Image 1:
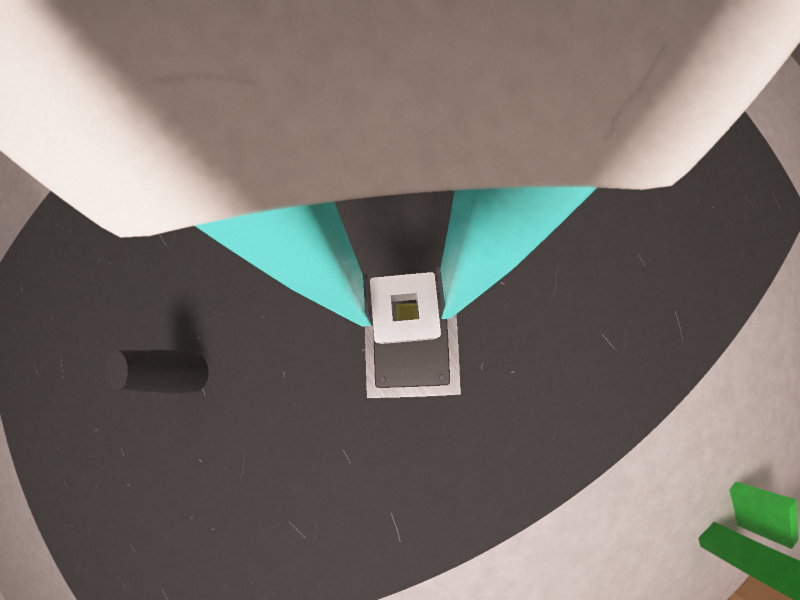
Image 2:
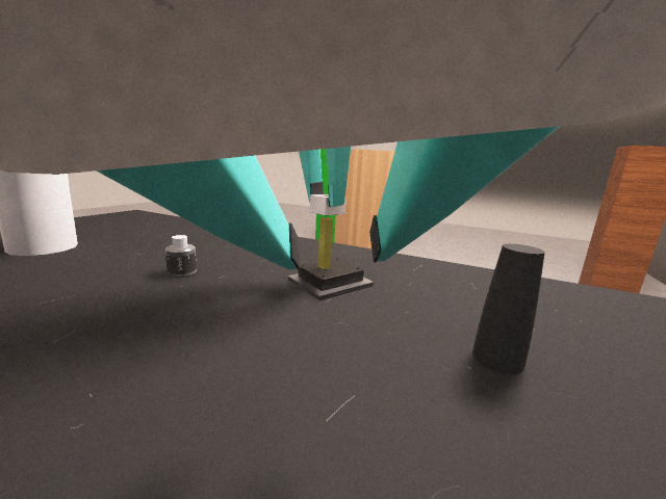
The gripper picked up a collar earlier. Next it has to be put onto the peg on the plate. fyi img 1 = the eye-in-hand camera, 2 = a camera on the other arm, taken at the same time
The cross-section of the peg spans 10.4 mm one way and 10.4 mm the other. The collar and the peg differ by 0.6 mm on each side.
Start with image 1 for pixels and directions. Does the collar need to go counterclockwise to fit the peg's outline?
No
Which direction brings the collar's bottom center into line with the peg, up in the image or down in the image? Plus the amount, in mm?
up, 0.2 mm
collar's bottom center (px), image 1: [405, 312]
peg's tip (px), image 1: [406, 313]
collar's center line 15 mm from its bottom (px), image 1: [405, 308]
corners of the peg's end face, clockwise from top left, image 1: [399, 306], [413, 306], [414, 320], [399, 320]
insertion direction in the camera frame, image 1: [0.06, 0.18, 0.98]
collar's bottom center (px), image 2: [327, 213]
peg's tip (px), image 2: [326, 217]
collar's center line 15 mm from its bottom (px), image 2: [328, 199]
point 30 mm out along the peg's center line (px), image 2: [328, 190]
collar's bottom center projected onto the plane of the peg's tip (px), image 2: [327, 217]
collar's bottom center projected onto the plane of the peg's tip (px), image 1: [405, 313]
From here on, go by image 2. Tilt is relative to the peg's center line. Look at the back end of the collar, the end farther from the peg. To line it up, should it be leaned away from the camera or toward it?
Toward it
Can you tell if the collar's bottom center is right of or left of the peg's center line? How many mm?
right, 0.4 mm
